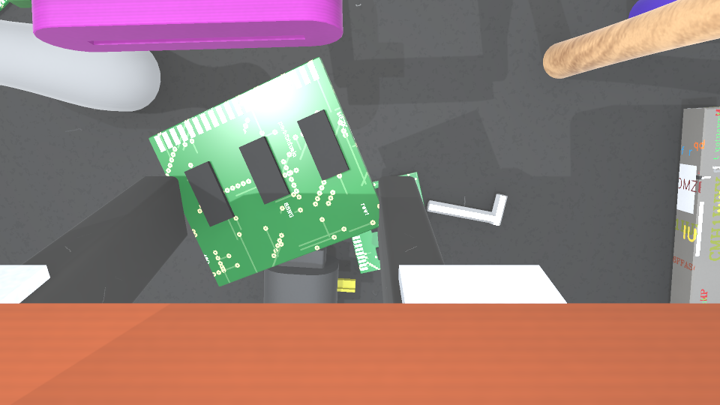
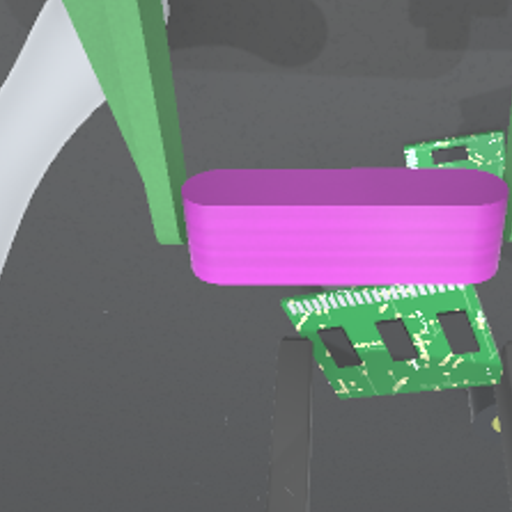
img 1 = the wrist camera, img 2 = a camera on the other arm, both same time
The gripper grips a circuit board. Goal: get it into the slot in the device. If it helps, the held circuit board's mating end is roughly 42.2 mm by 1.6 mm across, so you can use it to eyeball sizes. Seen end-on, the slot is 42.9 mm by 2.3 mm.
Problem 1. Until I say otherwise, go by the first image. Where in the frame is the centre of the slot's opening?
(197, 40)
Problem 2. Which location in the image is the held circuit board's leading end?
(231, 99)
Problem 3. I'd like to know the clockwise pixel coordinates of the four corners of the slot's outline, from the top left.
(86, 41), (303, 35), (305, 39), (93, 45)
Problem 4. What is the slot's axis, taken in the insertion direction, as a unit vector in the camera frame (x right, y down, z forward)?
[-0.03, -1.00, -0.02]
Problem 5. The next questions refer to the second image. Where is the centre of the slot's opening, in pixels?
(346, 258)
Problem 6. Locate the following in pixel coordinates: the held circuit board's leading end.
(369, 286)
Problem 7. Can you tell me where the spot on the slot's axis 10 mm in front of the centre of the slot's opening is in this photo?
(346, 298)
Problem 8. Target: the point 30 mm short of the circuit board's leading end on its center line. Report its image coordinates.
(411, 371)
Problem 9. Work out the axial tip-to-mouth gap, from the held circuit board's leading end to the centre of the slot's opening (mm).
10.8 mm
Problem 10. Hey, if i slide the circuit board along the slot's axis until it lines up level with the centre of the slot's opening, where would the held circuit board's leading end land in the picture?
(370, 244)
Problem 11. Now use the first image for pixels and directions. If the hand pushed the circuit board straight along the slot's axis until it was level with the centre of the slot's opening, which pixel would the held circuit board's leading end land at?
(229, 47)
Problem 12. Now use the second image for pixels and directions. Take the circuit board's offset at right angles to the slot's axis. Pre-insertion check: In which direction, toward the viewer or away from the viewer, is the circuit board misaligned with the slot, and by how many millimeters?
Away from the viewer, 5.2 mm
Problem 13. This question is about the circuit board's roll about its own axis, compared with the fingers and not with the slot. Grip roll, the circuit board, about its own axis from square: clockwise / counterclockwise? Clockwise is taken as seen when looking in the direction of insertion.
counterclockwise
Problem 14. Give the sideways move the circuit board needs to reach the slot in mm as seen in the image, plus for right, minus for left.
-4.7 mm
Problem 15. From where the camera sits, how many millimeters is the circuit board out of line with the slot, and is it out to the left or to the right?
4.7 mm, to the right
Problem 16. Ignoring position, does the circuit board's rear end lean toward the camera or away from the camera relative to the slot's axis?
away
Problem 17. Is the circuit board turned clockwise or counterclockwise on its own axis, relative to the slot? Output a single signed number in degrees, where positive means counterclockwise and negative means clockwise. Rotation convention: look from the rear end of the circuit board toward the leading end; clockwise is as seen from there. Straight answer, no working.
10
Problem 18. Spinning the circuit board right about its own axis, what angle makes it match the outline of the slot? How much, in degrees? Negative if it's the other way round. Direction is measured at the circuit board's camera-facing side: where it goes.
10
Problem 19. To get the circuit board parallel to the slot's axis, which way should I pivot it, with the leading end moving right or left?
right
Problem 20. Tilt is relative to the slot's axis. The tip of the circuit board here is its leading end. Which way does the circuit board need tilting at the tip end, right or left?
Right
